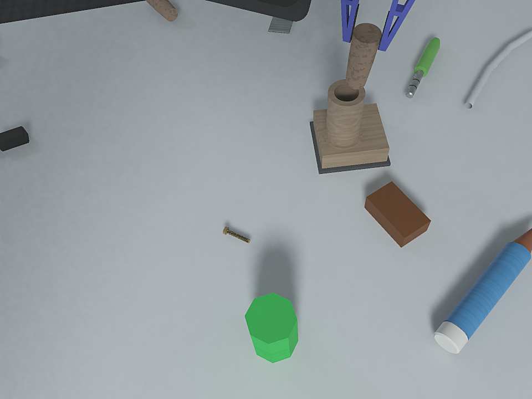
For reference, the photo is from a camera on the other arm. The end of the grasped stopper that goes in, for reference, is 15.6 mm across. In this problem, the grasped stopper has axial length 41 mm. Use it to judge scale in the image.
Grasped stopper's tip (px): (355, 81)
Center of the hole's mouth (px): (346, 92)
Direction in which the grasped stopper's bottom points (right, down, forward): [-0.01, 0.48, 0.88]
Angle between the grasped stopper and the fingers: 0 degrees
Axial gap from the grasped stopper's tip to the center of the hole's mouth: 9.1 mm
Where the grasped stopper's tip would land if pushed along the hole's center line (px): (354, 91)
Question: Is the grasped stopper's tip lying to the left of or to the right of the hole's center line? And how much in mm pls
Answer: Right, 5.1 mm
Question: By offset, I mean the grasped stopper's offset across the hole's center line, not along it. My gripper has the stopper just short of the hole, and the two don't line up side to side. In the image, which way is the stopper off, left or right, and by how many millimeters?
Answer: Right, 5.1 mm
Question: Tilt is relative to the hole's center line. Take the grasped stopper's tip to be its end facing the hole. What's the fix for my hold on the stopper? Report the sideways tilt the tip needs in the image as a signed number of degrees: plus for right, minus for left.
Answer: 5°
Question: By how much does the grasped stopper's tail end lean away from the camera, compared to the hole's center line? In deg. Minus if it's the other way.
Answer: -3
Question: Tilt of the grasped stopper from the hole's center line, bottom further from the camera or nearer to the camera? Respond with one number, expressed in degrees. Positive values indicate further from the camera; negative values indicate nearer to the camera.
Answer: 3
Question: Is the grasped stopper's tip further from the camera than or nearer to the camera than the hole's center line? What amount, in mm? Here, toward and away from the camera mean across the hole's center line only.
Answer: Further, 1.2 mm
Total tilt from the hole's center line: 6 degrees
